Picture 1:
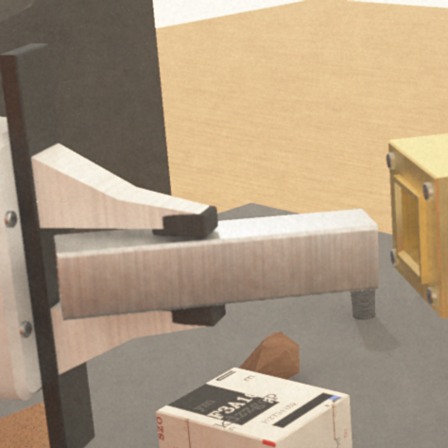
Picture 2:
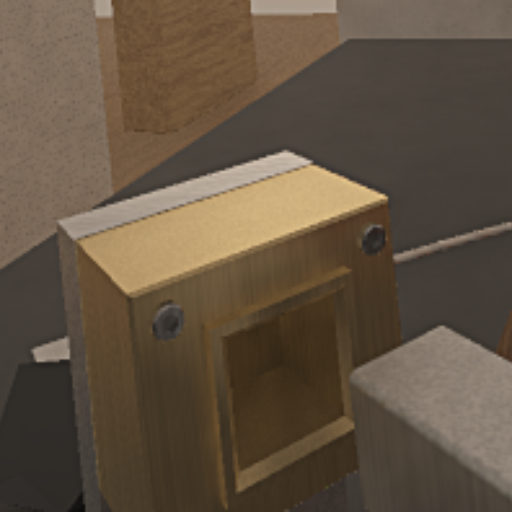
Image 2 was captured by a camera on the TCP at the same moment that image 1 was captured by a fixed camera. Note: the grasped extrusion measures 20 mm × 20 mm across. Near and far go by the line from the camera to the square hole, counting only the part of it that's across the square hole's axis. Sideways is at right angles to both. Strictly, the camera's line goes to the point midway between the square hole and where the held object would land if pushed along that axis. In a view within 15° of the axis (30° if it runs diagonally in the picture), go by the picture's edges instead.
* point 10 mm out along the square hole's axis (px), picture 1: (375, 232)
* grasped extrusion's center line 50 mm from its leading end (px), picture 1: (204, 263)

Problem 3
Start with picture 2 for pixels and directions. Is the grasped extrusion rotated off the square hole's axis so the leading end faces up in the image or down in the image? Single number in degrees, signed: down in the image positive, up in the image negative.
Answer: 1
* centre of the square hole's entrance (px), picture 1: (406, 228)
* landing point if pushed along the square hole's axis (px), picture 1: (417, 242)
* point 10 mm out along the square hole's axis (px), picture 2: (330, 417)
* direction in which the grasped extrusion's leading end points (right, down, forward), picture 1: [0.97, -0.09, 0.24]
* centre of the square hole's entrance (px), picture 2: (293, 384)
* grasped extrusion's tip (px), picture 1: (369, 248)
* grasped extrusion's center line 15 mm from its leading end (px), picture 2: (484, 468)
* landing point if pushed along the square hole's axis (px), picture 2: (345, 366)

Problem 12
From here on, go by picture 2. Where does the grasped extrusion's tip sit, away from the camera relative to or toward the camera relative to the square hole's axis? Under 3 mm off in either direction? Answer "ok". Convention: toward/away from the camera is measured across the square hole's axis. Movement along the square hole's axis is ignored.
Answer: away

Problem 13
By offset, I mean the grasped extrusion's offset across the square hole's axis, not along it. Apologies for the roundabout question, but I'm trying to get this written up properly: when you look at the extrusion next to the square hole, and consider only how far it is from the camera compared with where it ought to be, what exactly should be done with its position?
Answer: Move it closer to the camera
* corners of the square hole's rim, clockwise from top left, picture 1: (396, 187), (415, 205), (417, 270), (398, 250)
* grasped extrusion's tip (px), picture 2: (407, 413)
